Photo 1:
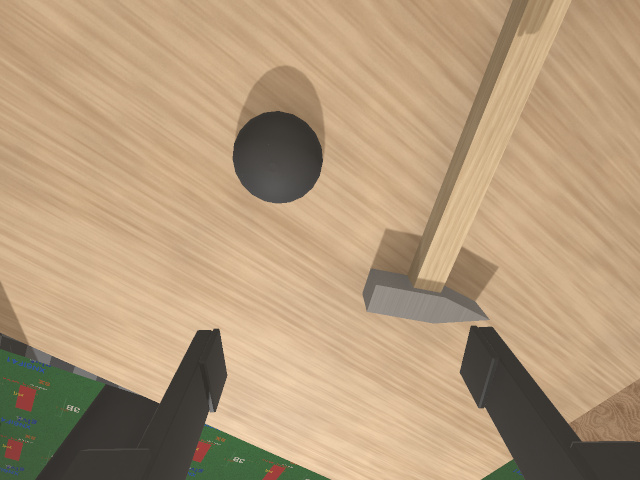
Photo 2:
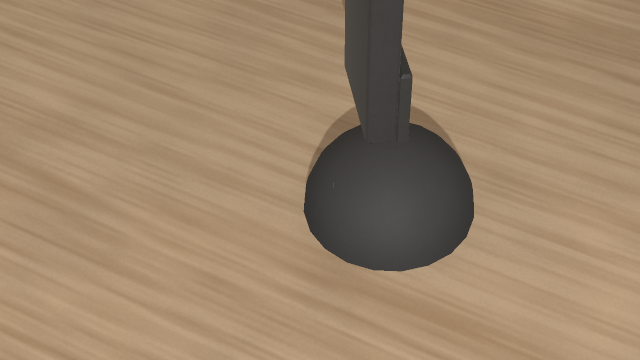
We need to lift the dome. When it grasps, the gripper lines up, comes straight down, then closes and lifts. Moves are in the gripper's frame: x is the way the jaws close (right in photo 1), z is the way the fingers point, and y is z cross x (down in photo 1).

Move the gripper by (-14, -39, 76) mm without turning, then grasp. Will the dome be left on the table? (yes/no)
yes

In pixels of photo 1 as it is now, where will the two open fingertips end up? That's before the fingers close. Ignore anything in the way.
(226, 195) and (391, 193)
